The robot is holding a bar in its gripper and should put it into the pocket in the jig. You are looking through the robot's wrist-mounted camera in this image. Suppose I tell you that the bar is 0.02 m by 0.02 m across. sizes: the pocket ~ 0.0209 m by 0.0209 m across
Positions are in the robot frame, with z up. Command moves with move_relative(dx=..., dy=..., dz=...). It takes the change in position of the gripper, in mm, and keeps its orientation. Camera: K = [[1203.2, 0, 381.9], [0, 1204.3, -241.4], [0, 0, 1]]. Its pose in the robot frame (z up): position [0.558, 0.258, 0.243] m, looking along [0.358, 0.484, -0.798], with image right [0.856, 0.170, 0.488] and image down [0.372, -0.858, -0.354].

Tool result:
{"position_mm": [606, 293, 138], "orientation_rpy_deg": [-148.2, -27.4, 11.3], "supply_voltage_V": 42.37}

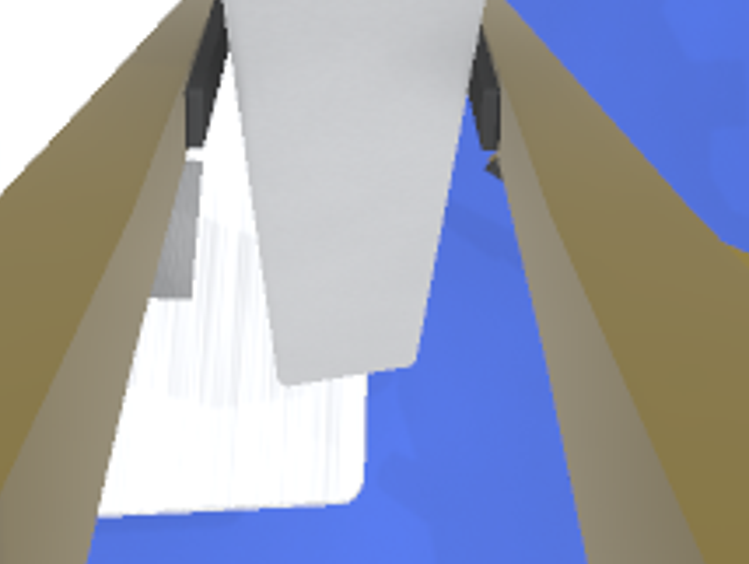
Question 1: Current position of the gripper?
[606, 293, 138]
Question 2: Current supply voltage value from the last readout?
42.37 V
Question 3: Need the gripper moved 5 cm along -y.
move_relative(dx=0, dy=-50, dz=0)
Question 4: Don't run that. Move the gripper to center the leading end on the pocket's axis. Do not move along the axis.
move_relative(dx=-25, dy=6, dz=0)
